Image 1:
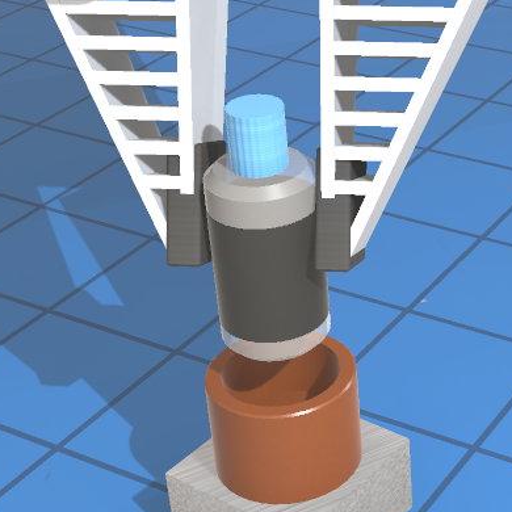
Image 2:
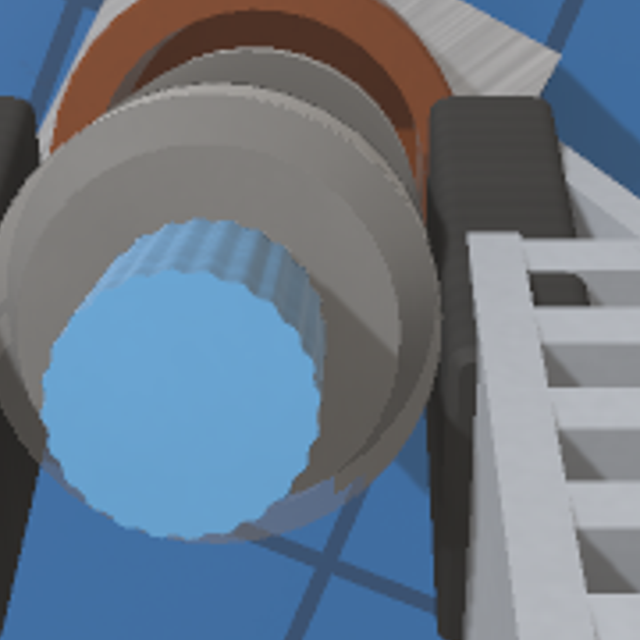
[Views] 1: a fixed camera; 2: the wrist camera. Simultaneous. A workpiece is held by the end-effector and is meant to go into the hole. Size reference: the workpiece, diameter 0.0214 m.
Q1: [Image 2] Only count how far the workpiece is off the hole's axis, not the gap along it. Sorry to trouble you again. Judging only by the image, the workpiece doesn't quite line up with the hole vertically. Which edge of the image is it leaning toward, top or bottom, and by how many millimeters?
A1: Bottom, 0.9 mm
